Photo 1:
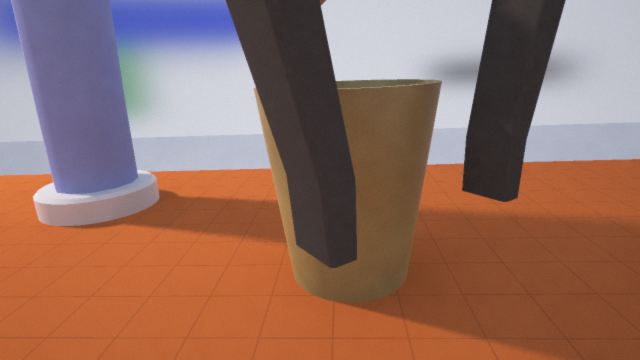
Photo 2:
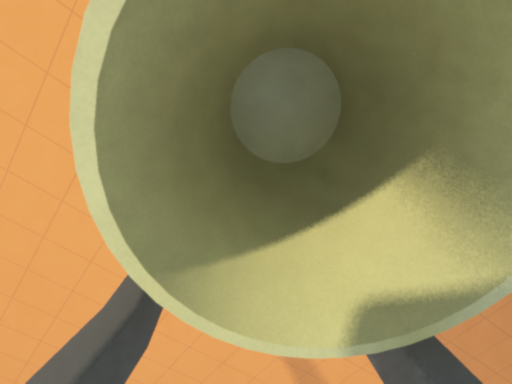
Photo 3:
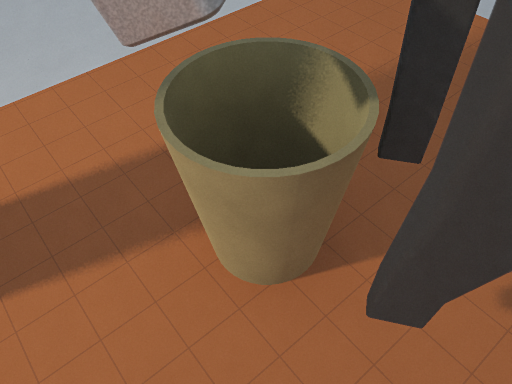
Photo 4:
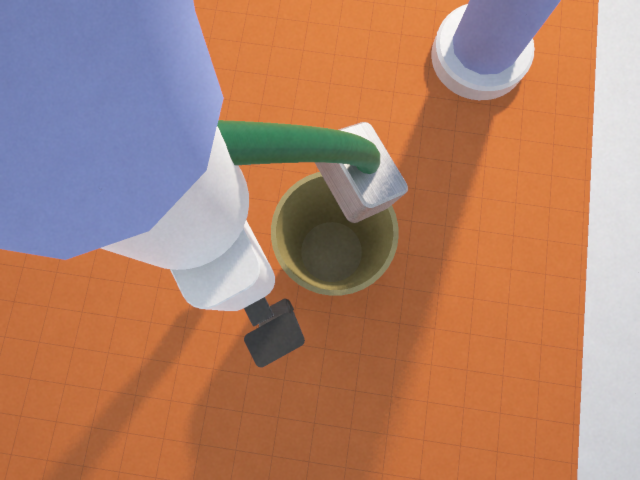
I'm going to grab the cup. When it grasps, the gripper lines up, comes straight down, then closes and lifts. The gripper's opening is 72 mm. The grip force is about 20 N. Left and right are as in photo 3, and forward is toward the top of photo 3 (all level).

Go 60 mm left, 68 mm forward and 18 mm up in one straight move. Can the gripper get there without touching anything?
No
